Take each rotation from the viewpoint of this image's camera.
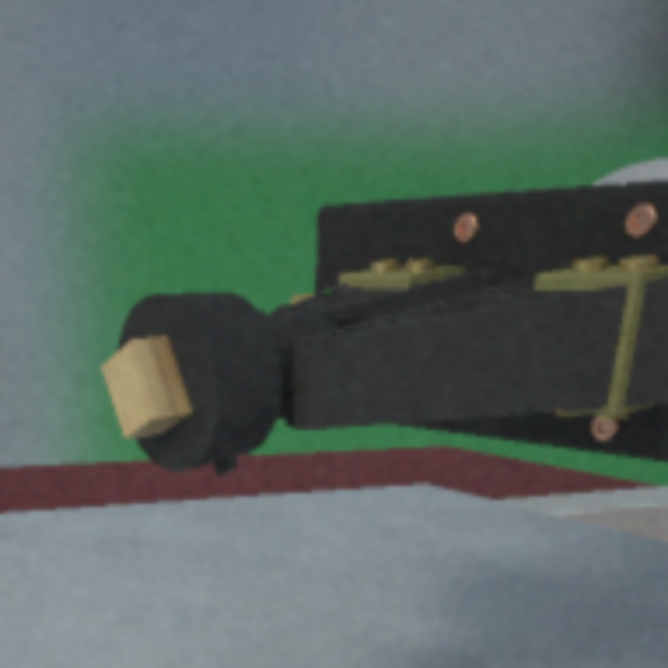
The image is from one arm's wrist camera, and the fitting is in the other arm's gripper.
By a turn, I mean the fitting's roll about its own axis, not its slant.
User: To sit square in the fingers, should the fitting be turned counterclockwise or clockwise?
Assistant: clockwise
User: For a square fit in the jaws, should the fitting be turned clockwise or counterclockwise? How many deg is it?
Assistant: 28 degrees clockwise
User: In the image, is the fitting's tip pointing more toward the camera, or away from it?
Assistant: toward
